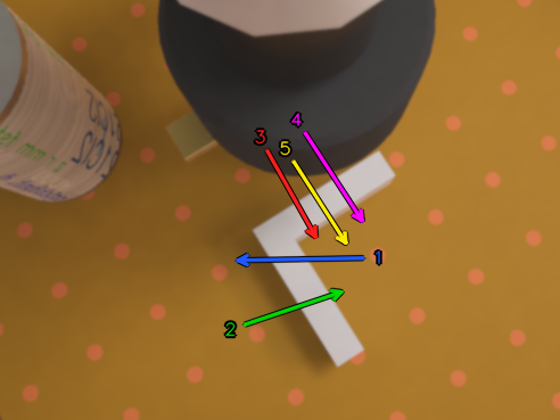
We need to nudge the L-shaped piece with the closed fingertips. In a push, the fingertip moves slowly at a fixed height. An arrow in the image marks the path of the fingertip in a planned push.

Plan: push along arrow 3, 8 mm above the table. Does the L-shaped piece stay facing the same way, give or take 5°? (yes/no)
yes

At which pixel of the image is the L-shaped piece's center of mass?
(320, 249)
